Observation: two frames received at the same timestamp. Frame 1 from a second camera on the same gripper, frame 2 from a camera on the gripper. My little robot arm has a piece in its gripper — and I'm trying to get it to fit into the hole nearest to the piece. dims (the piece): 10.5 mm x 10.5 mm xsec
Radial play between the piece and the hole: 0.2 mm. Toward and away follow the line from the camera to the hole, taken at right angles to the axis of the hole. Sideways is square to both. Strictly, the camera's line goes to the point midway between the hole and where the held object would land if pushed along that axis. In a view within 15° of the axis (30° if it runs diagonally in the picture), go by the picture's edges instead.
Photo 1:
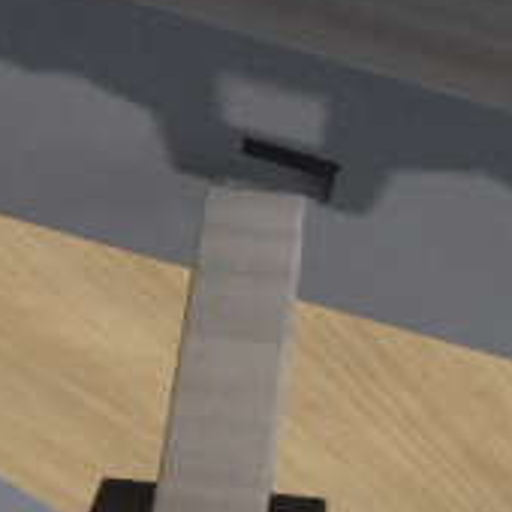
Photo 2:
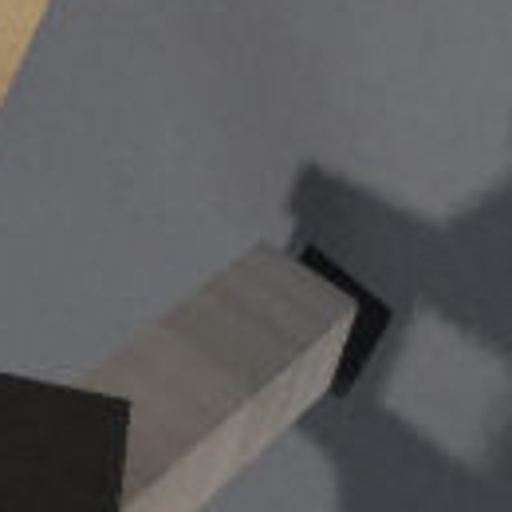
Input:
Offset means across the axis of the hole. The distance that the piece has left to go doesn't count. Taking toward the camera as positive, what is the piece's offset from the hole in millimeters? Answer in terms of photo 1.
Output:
-1.1 mm
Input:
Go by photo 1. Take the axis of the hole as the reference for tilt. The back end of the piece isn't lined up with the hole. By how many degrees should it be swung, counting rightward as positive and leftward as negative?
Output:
-8°
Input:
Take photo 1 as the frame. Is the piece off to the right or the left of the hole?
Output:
It's off to the left.
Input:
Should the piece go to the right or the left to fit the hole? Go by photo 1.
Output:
It should go to the right.
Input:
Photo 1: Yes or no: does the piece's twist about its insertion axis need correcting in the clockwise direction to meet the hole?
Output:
Yes
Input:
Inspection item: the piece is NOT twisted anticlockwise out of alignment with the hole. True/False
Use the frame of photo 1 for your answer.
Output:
False
